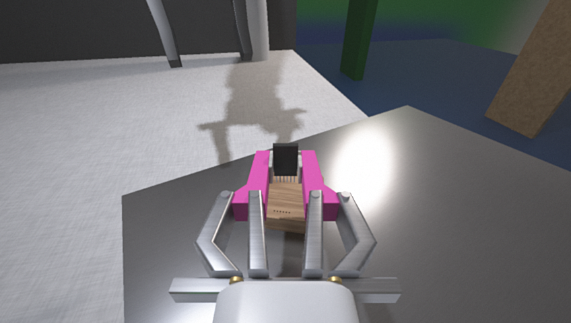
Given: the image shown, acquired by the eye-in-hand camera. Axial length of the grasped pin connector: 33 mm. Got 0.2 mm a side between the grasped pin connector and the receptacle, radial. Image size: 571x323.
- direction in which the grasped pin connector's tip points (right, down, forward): [0.00, 0.77, 0.64]
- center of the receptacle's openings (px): [281, 211]
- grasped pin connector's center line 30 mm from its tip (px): [285, 148]
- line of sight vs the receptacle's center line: 41 degrees
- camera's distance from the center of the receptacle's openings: 19.8 cm
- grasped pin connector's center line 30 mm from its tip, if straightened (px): [285, 147]
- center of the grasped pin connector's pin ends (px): [285, 181]
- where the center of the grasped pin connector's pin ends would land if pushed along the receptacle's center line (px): [285, 216]
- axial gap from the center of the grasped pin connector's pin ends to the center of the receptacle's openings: 38 mm
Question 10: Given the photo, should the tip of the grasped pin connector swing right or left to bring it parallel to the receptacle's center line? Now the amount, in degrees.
0 degrees
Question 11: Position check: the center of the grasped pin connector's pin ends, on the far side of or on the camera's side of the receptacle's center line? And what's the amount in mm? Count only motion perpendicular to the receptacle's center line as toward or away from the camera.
camera's side, 5 mm
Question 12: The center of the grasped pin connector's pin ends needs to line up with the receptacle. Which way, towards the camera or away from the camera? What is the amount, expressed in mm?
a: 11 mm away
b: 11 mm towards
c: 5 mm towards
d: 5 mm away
d
